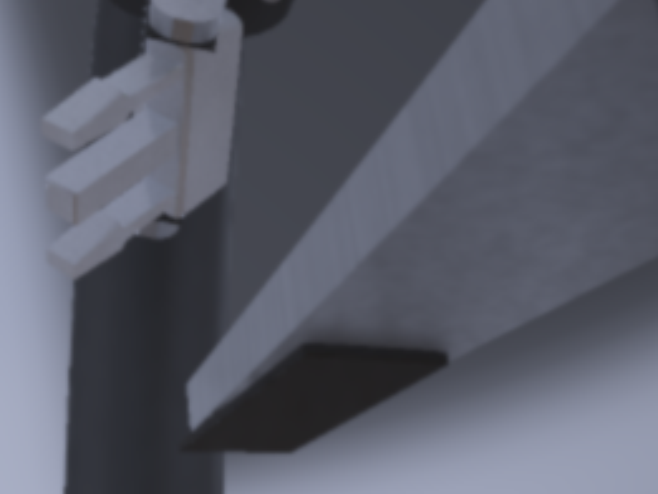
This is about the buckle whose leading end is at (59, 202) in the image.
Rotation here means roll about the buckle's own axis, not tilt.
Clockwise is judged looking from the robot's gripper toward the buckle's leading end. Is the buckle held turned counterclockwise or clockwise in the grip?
clockwise
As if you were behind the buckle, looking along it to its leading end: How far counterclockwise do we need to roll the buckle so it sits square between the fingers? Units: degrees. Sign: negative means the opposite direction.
5
